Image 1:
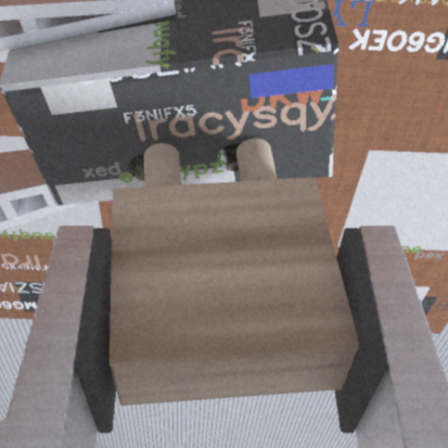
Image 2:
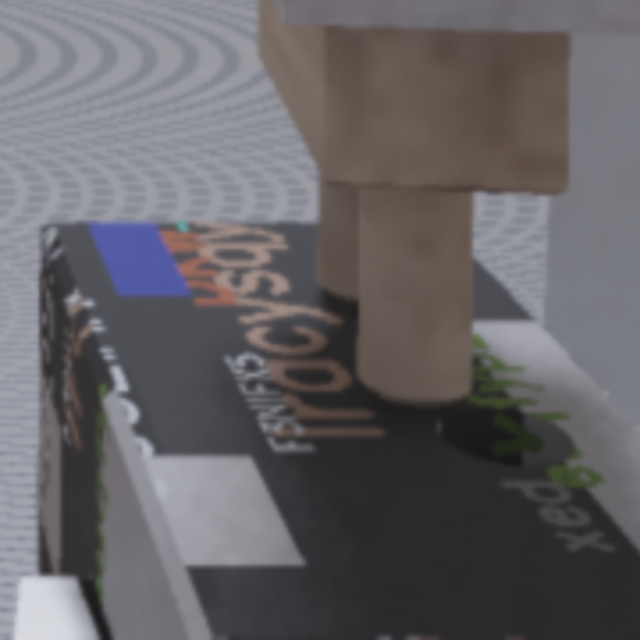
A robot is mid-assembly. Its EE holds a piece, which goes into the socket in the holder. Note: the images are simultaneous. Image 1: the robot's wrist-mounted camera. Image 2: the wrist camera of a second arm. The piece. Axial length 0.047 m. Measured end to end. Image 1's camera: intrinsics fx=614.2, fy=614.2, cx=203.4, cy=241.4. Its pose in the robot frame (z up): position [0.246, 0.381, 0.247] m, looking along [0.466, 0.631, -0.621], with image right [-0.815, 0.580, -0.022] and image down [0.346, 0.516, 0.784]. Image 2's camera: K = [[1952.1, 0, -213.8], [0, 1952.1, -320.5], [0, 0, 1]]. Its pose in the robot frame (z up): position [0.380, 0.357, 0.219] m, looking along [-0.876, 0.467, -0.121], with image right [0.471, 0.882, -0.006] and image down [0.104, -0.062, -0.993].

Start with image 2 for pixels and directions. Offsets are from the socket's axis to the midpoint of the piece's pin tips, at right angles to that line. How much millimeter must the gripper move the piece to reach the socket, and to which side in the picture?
4.0 mm to the right
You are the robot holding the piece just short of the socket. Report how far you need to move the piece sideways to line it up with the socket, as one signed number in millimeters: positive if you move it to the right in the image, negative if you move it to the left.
+4.0 mm
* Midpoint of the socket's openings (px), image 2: (454, 372)
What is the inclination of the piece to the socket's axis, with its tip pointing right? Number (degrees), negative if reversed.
1
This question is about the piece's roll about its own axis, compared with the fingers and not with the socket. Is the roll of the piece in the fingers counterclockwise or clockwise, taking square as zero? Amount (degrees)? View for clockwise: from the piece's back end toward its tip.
0 degrees
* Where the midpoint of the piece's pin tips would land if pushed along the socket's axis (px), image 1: (207, 148)
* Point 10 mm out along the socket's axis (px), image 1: (192, 201)
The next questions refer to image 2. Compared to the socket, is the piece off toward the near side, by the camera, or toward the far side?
Toward the far side, 2.2 mm.
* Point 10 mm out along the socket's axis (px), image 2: (459, 214)
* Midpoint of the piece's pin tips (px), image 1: (207, 151)
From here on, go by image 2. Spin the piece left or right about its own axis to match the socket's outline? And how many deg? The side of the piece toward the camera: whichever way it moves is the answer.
Right, 7 degrees
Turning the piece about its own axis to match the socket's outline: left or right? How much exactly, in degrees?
Right, 7 degrees
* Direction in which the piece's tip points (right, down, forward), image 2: [-0.01, 1.00, 0.02]
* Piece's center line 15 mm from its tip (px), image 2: (390, 103)
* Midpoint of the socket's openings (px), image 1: (192, 162)
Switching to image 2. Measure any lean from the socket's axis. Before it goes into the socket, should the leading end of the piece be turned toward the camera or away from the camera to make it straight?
away
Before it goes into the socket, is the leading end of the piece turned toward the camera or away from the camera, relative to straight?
toward
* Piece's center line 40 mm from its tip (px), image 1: (229, 338)
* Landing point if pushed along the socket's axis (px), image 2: (387, 349)
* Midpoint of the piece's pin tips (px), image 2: (388, 337)
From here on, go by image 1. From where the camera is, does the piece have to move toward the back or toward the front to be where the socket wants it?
back
